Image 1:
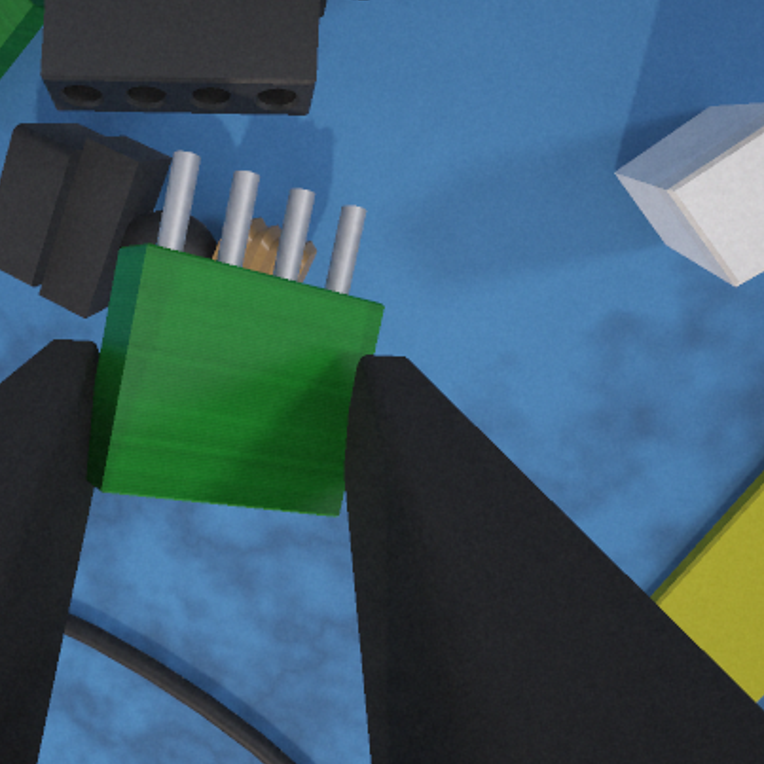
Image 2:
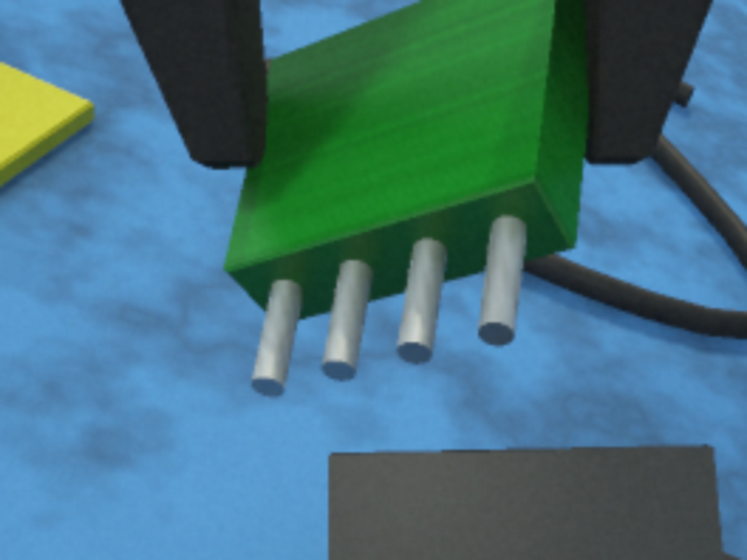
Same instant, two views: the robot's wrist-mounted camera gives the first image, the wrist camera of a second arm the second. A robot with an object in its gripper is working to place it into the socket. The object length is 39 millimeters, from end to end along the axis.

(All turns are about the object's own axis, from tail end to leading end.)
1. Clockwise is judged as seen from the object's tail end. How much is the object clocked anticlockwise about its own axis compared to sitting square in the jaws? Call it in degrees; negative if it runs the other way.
-28
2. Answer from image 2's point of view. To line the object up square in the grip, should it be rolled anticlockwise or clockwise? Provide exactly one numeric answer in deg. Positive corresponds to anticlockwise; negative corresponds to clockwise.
-28
